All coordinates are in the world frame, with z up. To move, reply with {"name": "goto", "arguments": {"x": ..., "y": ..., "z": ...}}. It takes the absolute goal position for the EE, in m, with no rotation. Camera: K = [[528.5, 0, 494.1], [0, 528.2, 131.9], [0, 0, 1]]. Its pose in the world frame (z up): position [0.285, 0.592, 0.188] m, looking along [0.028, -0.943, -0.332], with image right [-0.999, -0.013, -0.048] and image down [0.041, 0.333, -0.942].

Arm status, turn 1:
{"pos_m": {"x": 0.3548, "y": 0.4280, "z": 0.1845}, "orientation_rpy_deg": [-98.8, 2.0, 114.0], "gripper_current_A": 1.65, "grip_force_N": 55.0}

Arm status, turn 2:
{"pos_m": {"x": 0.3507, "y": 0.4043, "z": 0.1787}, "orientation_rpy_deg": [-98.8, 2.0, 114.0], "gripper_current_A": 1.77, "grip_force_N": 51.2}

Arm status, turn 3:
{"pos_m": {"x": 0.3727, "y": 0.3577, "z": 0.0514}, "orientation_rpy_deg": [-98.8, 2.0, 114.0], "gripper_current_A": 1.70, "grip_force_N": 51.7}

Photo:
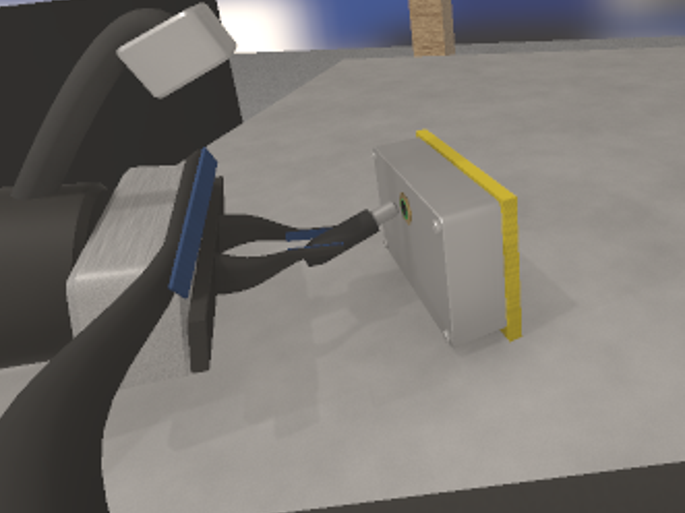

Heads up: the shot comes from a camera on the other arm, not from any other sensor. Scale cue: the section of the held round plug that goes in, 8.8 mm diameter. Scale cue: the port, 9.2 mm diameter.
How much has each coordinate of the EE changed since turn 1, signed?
{"x": 0.0179, "y": -0.0703, "z": -0.1331}
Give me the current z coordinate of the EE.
0.0514
